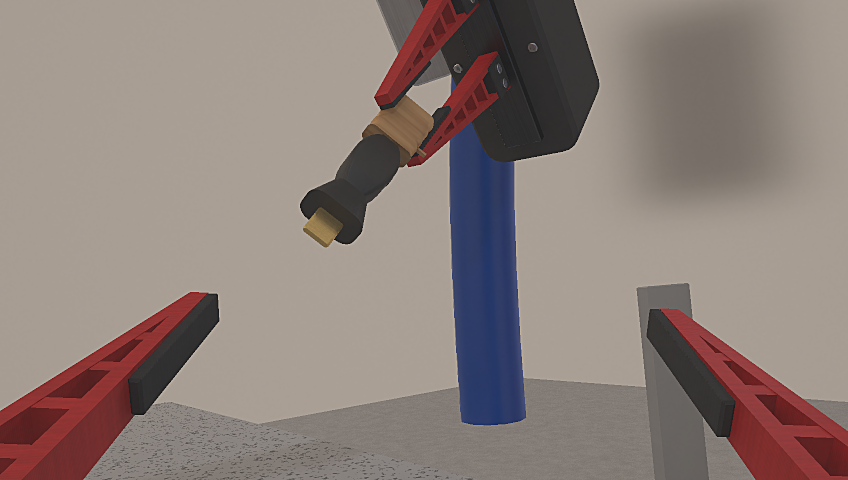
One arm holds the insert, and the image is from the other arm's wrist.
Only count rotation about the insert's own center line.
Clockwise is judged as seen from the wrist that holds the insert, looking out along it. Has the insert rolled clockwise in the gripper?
Yes

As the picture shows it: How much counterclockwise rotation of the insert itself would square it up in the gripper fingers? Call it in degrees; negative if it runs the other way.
-30.4

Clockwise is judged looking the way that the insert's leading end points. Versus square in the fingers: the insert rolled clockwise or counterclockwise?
Clockwise

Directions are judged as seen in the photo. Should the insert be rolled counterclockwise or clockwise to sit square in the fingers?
Clockwise
